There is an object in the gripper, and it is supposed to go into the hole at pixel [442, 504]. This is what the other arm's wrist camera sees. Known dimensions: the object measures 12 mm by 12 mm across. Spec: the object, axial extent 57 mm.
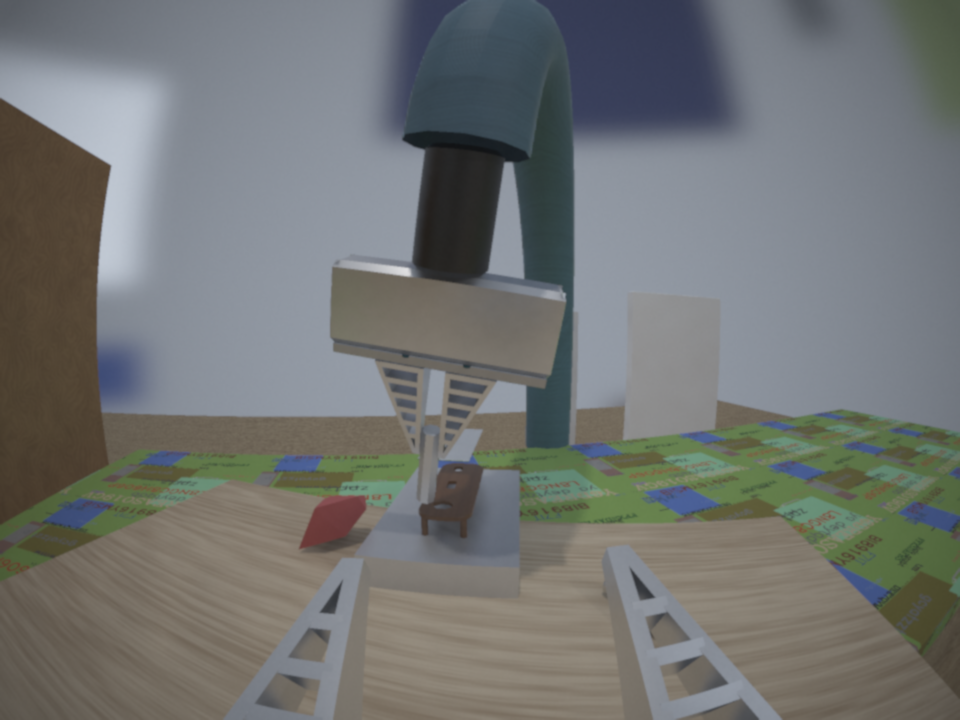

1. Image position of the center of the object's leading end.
(425, 498)

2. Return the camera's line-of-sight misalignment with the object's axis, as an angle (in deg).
48 deg

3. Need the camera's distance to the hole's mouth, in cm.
31.5 cm

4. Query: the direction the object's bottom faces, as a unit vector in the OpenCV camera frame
[-0.14, 0.91, 0.38]

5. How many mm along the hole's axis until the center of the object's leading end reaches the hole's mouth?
10 mm

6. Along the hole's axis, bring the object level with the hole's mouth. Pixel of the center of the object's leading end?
(425, 511)

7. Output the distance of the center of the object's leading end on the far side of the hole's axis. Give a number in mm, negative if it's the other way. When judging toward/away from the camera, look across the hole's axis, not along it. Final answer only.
-12

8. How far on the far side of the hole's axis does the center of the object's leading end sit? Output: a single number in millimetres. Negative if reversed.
-12

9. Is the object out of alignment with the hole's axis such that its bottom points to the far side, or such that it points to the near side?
far side

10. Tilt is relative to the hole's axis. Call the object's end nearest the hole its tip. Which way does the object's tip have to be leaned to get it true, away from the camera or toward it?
Toward

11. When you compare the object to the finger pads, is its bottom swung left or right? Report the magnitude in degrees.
0 deg

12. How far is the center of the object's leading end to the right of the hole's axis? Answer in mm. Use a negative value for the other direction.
-12

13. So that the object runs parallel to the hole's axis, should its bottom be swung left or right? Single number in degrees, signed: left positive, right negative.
-6

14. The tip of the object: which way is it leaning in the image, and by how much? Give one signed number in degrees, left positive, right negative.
6°
